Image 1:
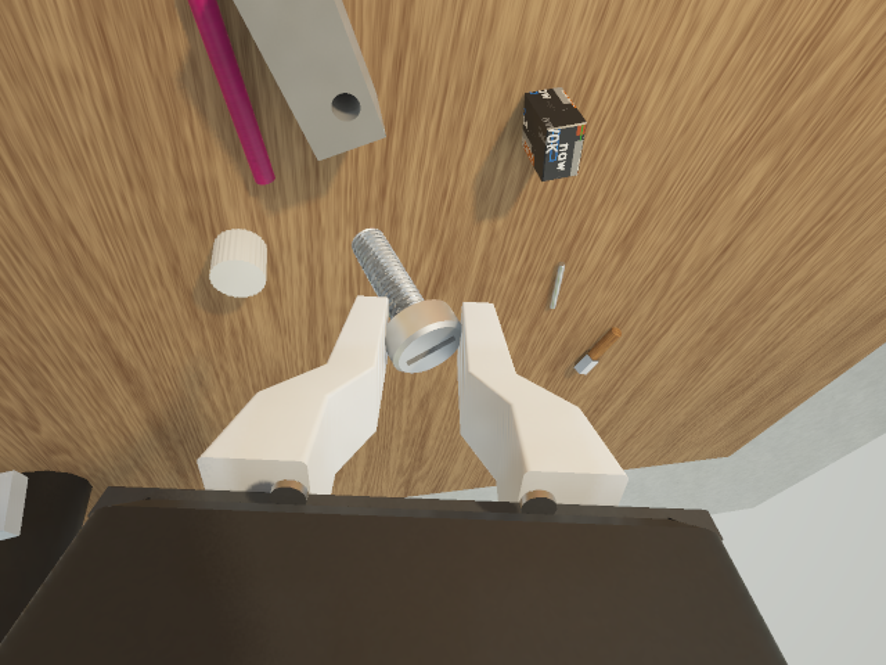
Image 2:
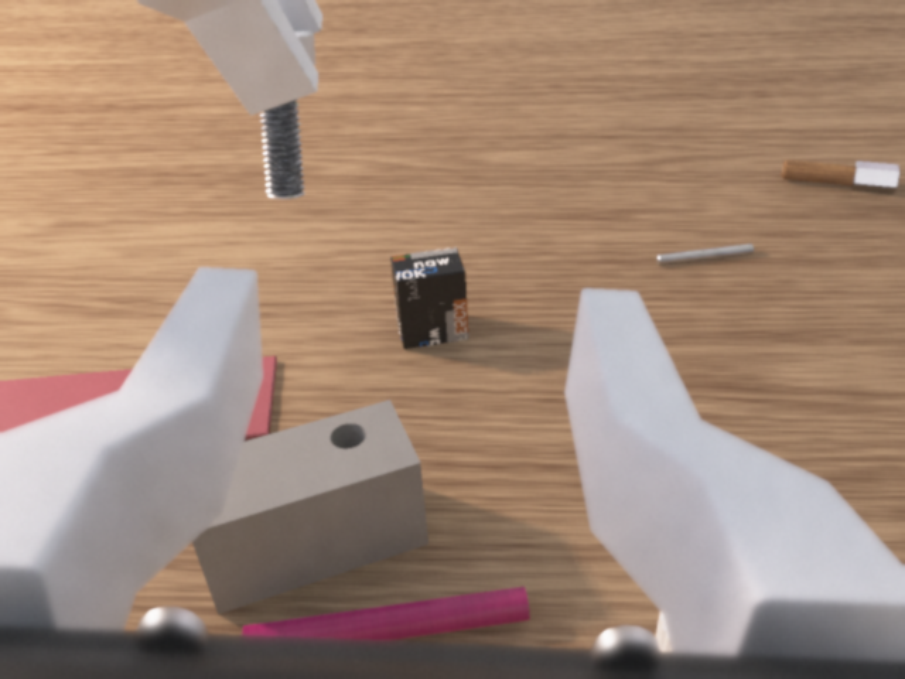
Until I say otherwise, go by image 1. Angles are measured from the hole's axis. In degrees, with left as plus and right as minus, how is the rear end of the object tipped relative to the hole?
-16°
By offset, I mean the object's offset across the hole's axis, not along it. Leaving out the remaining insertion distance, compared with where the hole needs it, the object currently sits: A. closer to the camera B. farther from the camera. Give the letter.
A
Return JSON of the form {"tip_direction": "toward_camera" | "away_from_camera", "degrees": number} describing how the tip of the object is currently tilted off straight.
{"tip_direction": "toward_camera", "degrees": 4}
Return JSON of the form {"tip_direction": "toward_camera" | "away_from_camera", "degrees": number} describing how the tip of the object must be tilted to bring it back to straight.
{"tip_direction": "away_from_camera", "degrees": 4}
